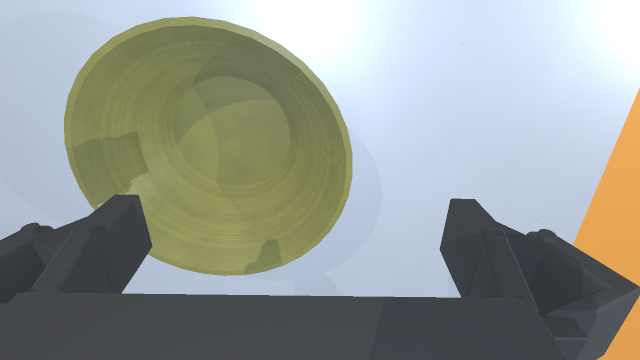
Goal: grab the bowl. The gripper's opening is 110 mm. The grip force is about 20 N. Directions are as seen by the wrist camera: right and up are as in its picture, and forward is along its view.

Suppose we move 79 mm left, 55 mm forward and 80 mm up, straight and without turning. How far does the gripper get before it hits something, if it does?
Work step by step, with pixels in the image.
Path of the gripper's tip: [295, 223] to [149, 55]
Height above the table: 119 mm to 32 mm
After 94 mm, a finger hits the bowl at [292, 64].
Answer: About 94 mm

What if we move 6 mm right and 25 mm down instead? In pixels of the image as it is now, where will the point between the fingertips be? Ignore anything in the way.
[312, 291]

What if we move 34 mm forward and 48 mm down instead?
[300, 320]

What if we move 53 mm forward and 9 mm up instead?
[302, 194]

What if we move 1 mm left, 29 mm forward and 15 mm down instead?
[298, 250]
